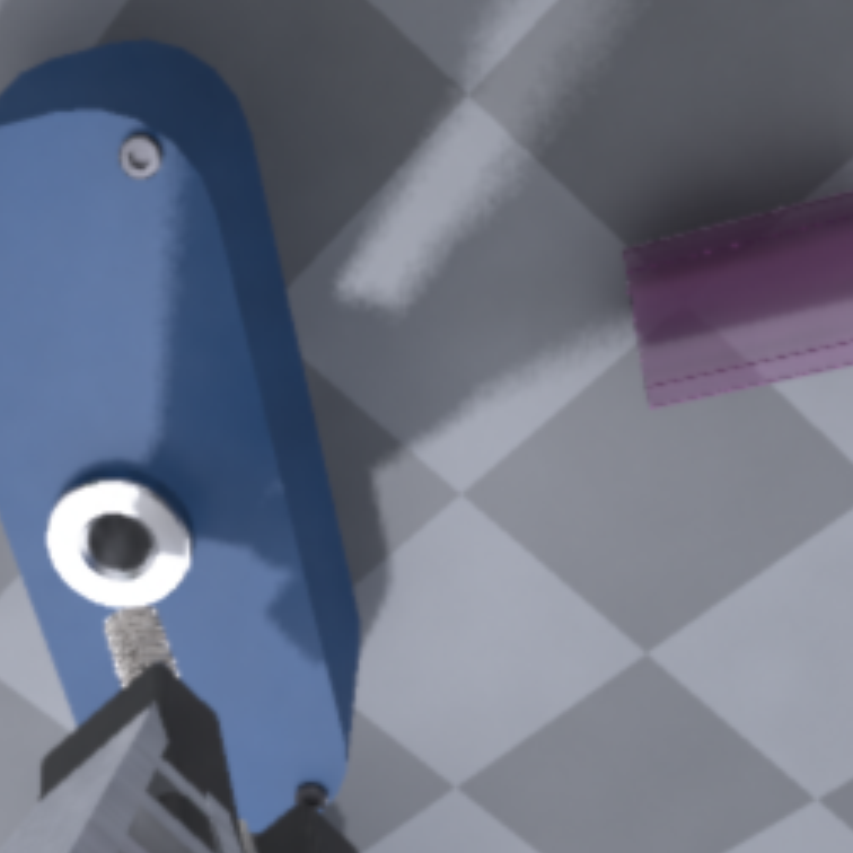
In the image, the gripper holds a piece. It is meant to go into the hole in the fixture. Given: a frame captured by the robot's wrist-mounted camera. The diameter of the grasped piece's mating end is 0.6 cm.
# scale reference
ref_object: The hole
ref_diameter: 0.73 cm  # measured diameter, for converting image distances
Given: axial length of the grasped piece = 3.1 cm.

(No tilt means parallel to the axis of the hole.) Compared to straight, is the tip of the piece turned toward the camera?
Yes

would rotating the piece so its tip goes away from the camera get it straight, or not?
yes

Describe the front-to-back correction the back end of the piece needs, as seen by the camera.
Leaning toward the camera

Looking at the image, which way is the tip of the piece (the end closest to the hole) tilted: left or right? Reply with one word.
left

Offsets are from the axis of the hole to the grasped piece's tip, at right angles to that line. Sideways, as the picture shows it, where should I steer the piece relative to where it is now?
Further left

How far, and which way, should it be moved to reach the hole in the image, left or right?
4.0 mm left

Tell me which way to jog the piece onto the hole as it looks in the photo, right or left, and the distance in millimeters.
Left, 4.0 millimeters
